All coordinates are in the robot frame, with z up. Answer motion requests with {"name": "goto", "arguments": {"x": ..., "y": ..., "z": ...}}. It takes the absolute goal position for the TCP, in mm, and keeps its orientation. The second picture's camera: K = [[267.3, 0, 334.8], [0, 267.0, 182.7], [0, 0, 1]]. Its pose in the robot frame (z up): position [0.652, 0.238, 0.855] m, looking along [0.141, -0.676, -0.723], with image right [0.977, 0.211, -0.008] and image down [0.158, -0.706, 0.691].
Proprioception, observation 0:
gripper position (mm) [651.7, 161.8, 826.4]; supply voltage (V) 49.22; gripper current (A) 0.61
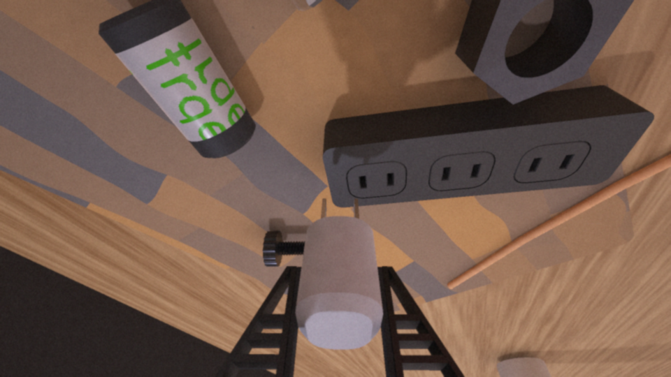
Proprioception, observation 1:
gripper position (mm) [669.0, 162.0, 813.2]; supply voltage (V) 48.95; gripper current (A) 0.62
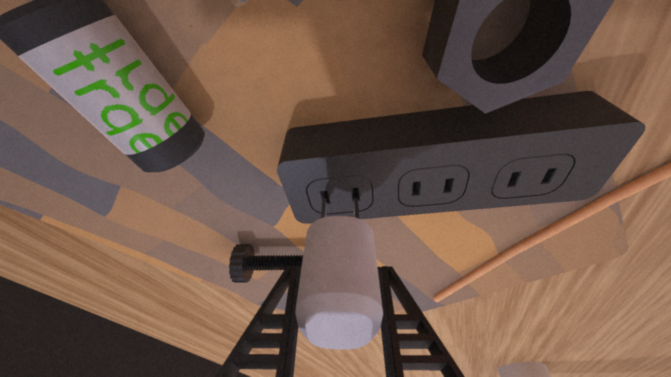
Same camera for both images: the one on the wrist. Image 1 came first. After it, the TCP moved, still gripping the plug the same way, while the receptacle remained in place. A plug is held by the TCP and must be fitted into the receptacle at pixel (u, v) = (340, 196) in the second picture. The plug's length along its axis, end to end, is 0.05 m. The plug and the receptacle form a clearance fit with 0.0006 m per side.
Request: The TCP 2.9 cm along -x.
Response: {"name": "goto", "arguments": {"x": 640.0, "y": 162.0, "z": 813.2}}
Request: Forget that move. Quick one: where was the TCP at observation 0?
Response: [651.7, 161.8, 826.4]
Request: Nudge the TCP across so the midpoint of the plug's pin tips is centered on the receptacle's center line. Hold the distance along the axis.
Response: {"name": "goto", "arguments": {"x": 669.0, "y": 162.2, "z": 813.2}}
